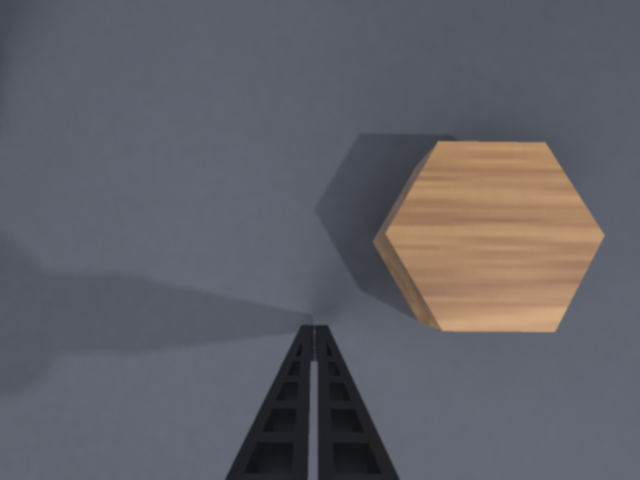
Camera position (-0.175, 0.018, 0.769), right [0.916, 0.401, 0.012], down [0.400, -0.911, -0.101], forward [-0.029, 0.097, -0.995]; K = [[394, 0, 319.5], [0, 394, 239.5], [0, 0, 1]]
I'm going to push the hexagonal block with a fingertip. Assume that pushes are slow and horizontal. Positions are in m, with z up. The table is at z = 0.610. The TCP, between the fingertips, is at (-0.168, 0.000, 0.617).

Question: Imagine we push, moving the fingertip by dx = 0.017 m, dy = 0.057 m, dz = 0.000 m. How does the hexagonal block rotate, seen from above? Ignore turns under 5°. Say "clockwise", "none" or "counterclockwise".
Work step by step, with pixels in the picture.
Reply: The push goes from (314, 331) to (413, 212).
In the picture, it goes mostly up.
The center of mass is at (477, 238). Projected to the push's height, it's at (468, 241).
The push's line passes left of the center of mass.
Pushing up, left of the center of mass, turns it clockwise.
Answer: clockwise
